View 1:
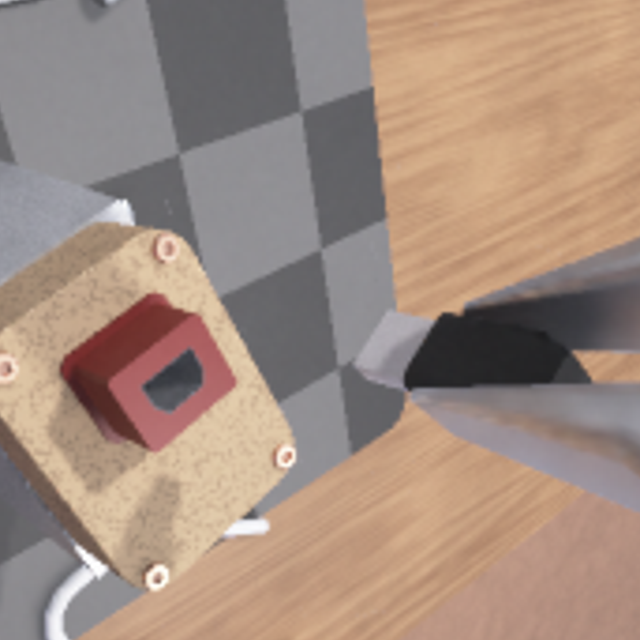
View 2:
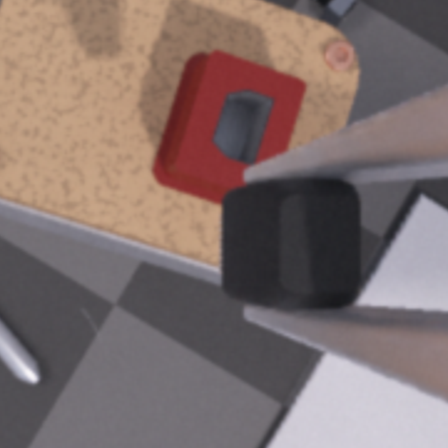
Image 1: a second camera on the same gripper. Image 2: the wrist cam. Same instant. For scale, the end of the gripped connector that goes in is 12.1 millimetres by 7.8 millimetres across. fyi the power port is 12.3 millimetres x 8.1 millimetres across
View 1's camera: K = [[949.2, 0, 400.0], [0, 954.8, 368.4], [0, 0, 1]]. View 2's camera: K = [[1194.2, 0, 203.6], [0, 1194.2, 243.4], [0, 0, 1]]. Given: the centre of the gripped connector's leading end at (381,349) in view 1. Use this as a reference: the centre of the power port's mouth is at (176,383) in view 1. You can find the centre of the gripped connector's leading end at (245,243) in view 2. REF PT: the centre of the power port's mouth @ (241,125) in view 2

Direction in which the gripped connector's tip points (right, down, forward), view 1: [-0.68, -0.18, 0.71]
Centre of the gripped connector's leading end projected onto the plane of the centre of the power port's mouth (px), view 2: (200,243)
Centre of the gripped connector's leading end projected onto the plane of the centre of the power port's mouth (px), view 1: (259,318)
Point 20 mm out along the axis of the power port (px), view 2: (266,113)
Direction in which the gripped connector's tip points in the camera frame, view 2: [-0.17, 0.00, 0.98]
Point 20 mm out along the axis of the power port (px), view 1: (232,404)
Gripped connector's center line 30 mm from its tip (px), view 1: (507,382)
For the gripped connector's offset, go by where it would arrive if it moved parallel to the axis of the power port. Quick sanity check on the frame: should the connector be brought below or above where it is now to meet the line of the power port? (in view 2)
Above
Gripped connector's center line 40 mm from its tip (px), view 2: (317,243)
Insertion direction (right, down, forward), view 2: [-0.17, 0.00, 0.98]
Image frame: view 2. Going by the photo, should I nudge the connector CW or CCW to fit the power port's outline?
Nudge it 18° CW.
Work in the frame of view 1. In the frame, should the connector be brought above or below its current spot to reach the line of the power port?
Below
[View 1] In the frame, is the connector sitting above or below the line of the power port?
Above
